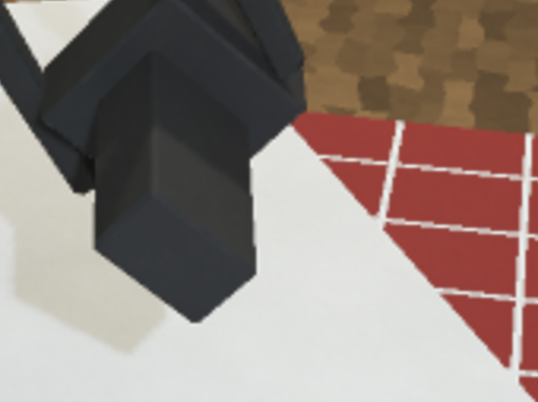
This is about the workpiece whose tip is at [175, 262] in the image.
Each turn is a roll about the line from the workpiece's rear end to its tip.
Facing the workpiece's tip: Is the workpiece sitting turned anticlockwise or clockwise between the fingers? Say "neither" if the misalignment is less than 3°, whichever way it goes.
anticlockwise
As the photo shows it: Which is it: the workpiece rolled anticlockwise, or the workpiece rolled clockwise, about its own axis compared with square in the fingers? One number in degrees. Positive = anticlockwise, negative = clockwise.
14
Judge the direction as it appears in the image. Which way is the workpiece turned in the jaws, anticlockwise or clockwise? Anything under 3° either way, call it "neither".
anticlockwise
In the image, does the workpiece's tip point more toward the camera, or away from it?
toward
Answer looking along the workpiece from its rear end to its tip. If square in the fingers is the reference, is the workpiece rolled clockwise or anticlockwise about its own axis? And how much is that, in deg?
14° clockwise
